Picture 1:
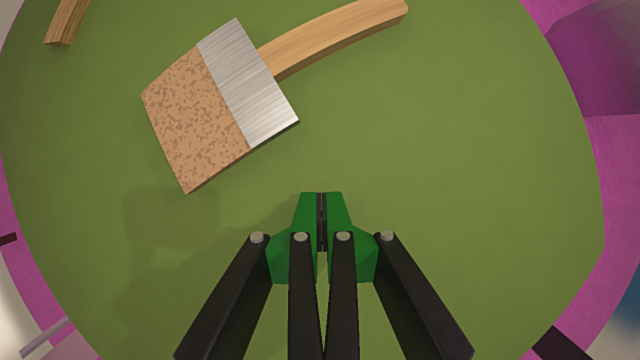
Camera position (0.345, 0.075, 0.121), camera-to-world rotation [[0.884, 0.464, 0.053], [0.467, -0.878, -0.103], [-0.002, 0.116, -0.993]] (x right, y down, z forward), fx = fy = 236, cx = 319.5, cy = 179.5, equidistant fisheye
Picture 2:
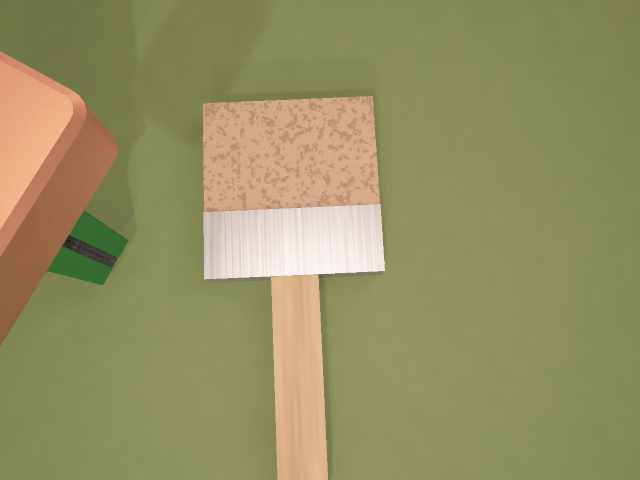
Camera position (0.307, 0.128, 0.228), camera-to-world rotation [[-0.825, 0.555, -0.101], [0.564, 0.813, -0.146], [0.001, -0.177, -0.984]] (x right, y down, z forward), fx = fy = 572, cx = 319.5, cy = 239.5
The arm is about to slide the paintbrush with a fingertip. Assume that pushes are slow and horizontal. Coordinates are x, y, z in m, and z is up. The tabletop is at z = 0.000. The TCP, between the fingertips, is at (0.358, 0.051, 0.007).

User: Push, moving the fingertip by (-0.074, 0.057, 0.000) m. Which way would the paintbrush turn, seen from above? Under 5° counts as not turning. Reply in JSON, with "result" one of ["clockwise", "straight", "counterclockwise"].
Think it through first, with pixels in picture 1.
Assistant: The push goes from (321, 207) to (248, 47).
In picture 1, it goes mostly up.
The center of mass is at (247, 78).
The push's line passes right of the center of mass.
Pushing up, right of the center of mass, turns it counterclockwise.
Answer: {"result": "counterclockwise"}

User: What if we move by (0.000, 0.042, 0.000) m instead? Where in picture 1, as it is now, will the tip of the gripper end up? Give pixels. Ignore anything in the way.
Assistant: (361, 132)
